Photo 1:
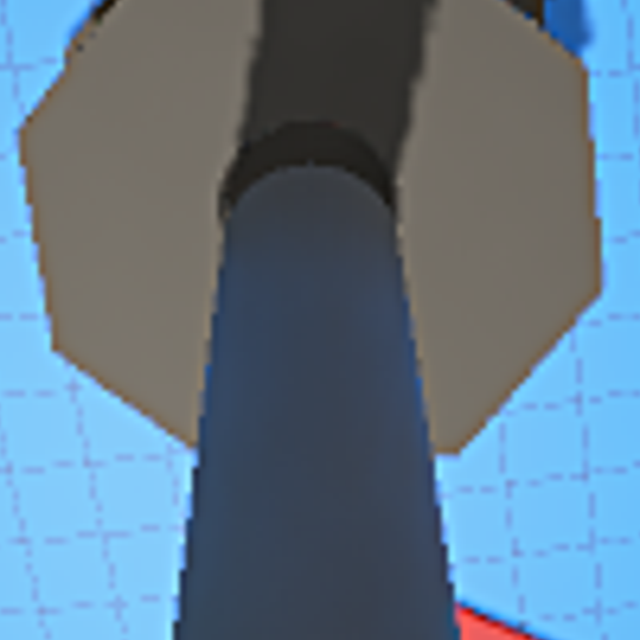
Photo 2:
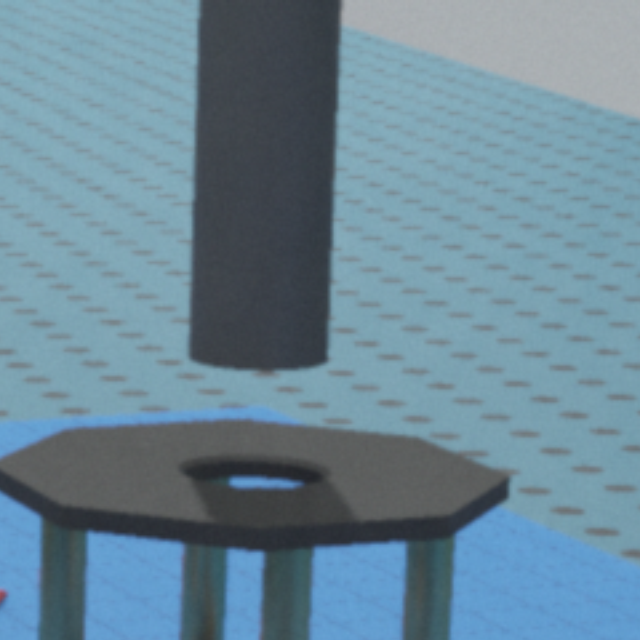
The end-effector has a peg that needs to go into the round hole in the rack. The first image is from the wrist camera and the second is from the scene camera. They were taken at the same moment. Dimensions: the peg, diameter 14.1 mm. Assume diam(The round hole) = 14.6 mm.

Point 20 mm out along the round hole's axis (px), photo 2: (261, 276)
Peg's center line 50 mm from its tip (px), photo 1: (315, 551)
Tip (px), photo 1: (310, 249)
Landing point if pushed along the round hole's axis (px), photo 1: (310, 204)
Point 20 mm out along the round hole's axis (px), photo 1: (308, 287)
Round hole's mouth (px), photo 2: (254, 470)
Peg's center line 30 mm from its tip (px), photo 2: (268, 60)
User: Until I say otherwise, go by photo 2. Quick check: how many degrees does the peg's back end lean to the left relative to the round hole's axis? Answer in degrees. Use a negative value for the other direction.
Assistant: 0
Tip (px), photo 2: (257, 358)
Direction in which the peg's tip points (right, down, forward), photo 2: [-0.01, 0.97, 0.25]
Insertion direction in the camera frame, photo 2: [-0.01, 0.97, 0.25]
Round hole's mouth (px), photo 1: (309, 206)
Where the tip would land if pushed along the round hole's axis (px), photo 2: (253, 470)
